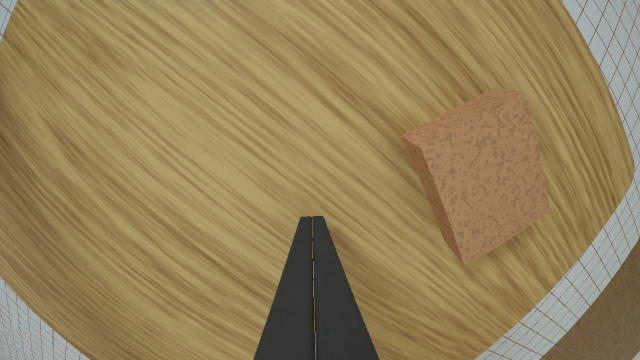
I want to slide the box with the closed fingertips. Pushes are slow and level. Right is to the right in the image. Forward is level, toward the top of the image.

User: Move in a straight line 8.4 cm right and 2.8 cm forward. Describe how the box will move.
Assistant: It slides along with almost no turn.

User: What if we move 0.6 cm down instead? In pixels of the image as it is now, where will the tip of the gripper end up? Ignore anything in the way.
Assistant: (312, 221)
